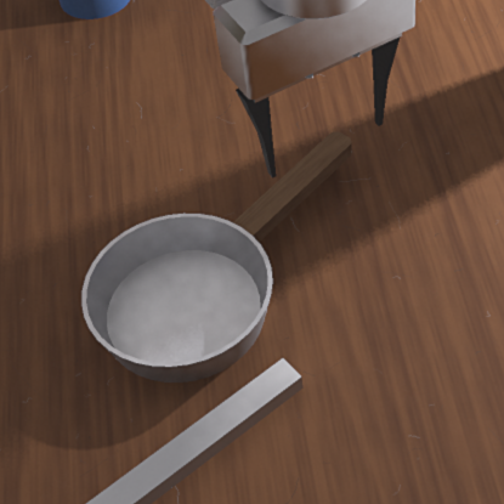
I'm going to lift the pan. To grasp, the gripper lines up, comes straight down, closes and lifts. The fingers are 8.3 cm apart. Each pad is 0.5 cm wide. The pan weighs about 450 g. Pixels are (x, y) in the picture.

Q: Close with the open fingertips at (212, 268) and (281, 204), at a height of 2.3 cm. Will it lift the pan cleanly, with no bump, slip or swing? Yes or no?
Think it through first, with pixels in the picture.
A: Way in: a finger hits the pan at (278, 195).
Answer: No
